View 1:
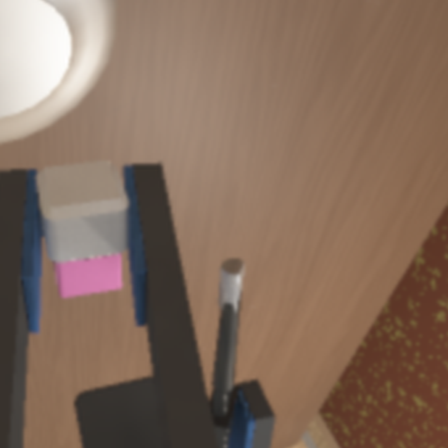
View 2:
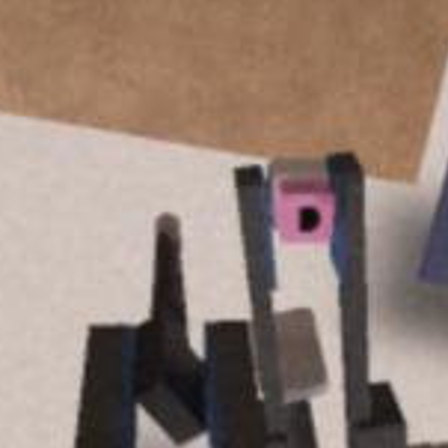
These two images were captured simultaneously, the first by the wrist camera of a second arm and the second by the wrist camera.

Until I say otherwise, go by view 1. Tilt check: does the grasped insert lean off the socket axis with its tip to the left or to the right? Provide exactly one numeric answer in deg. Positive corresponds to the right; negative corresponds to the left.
-1
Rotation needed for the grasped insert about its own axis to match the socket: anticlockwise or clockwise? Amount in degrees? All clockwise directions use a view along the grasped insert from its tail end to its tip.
Hard to tell from this view: probably between 43° clockwise and 14° clockwise. I'd look again from closer, or from another side.
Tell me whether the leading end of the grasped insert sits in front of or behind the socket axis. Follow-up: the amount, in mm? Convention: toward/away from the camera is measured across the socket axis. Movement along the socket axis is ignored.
12.5 mm behind
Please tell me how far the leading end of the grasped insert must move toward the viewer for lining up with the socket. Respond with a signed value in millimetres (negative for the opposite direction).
12.5
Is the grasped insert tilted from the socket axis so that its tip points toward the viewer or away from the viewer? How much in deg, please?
4° away
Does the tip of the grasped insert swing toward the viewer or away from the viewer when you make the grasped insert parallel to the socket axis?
Toward
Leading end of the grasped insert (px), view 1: (234, 266)
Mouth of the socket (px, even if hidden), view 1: (86, 271)
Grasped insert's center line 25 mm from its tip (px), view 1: (227, 340)
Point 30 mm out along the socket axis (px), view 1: (91, 359)
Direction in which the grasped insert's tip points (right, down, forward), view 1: [0.01, -0.80, -0.59]
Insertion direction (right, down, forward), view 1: [0.02, -0.76, -0.65]
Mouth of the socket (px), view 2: (307, 219)
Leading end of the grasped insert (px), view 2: (167, 224)
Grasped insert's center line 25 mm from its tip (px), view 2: (168, 279)
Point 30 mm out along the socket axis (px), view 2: (327, 272)
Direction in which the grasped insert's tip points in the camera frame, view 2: [-0.11, -0.62, 0.78]
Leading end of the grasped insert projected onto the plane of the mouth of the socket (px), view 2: (167, 210)
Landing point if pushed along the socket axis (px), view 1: (238, 239)
